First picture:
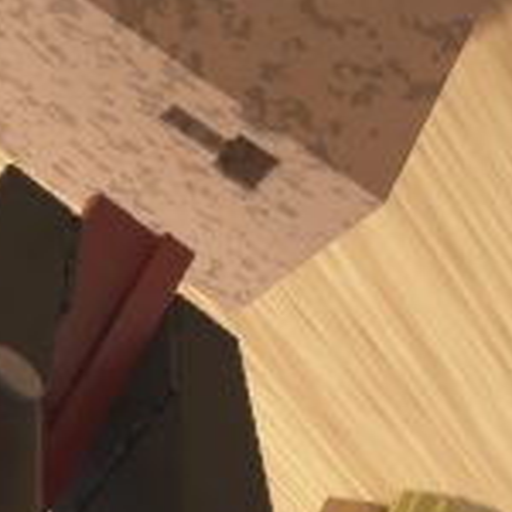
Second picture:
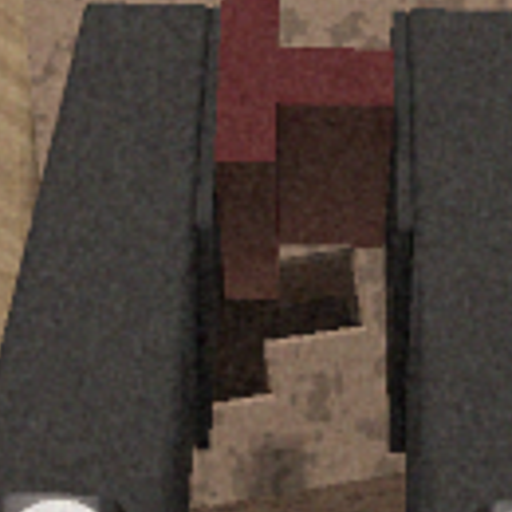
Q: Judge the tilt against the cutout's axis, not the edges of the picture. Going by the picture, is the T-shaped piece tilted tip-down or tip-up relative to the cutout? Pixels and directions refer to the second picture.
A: tip-down
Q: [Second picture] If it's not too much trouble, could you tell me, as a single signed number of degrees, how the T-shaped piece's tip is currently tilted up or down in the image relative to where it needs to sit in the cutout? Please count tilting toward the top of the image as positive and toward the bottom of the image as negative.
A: -3°
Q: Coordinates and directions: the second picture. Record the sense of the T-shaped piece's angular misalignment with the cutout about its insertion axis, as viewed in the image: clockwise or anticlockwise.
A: clockwise
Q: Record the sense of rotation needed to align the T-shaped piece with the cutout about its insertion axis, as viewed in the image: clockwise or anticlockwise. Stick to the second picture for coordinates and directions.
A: anticlockwise
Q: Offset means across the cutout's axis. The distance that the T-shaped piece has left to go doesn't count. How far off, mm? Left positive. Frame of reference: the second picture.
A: -2 mm
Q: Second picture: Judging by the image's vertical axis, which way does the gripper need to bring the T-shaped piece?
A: Down
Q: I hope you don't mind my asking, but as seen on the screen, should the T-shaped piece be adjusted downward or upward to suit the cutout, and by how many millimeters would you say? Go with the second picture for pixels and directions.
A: Downward, 3 mm
